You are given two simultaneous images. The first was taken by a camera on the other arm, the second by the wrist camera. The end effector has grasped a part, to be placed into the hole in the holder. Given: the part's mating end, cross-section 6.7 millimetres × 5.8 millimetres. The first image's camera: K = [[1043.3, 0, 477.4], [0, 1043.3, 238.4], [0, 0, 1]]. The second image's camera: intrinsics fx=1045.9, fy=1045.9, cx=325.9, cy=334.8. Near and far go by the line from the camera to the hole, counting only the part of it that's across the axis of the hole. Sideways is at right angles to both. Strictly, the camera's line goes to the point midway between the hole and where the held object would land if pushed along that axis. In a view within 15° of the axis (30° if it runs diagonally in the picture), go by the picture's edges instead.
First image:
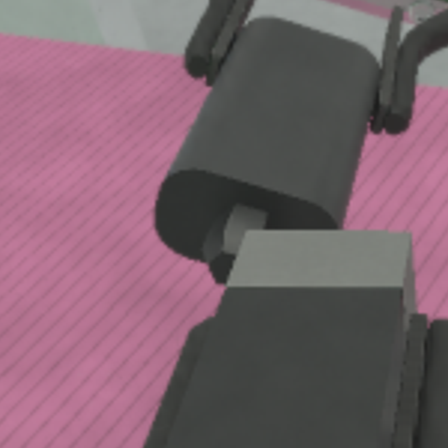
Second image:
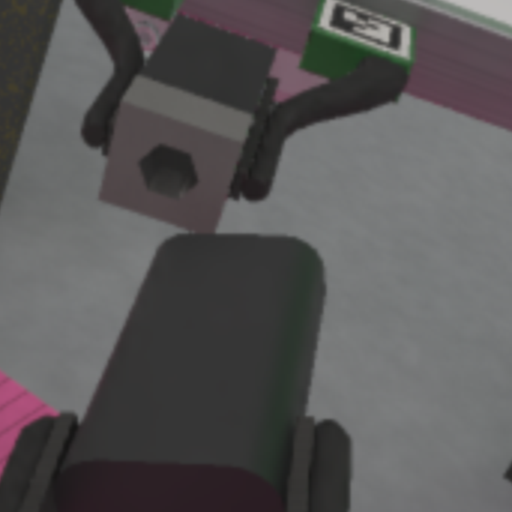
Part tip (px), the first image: [231, 271]
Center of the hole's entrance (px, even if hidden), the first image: [336, 290]
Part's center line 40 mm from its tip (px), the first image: [304, 76]
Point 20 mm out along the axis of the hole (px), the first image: [365, 169]
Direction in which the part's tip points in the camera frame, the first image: [-0.04, 0.59, -0.81]
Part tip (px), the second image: [248, 249]
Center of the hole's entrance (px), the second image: [168, 172]
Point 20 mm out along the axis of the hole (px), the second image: [125, 262]
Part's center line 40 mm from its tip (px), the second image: [174, 498]
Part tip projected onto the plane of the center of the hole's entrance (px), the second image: [256, 223]
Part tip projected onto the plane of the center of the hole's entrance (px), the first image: [215, 312]
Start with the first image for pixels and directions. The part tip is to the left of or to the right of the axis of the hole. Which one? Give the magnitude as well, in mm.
Left, 9.7 mm
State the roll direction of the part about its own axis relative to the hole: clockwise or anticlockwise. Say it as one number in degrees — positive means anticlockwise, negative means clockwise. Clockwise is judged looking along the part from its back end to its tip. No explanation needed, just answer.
20
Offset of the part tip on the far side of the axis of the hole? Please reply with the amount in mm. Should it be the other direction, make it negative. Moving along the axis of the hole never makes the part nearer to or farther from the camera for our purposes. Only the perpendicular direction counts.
6.5
